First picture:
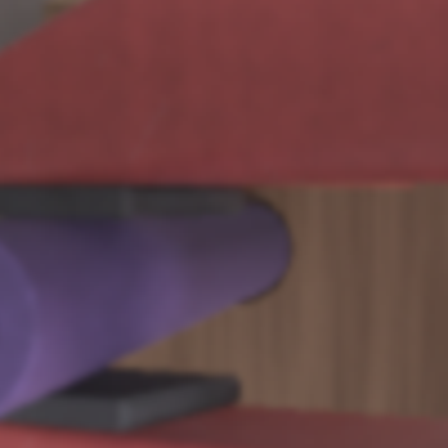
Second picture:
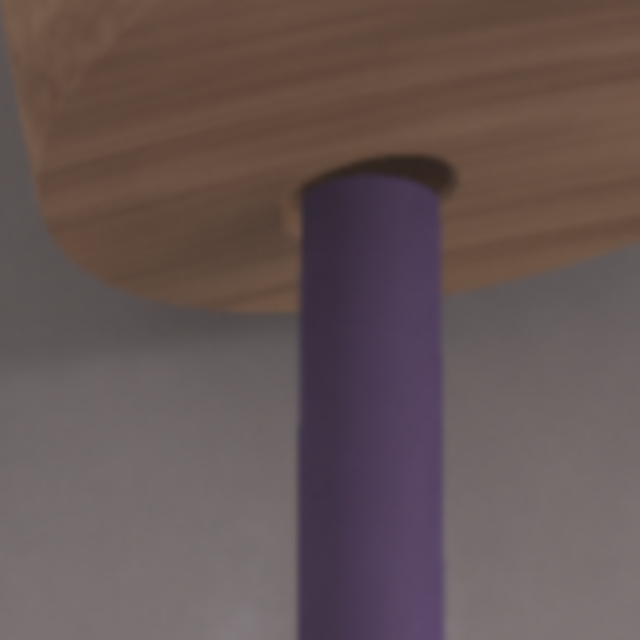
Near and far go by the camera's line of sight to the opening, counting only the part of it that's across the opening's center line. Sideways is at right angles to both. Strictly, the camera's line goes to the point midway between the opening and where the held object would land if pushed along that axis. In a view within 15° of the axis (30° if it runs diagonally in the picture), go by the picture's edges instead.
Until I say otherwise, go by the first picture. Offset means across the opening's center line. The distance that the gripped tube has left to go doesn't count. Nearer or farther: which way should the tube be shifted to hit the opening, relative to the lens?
Farther
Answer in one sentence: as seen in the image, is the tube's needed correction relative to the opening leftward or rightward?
Its needed correction is leftward.
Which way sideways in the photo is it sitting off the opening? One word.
right
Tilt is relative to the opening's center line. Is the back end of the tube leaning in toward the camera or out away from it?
toward
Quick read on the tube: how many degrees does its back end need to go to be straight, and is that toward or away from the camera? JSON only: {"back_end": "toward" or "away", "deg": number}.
{"back_end": "away", "deg": 13}
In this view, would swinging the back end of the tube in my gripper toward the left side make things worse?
Yes
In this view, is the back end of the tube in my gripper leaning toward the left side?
Yes
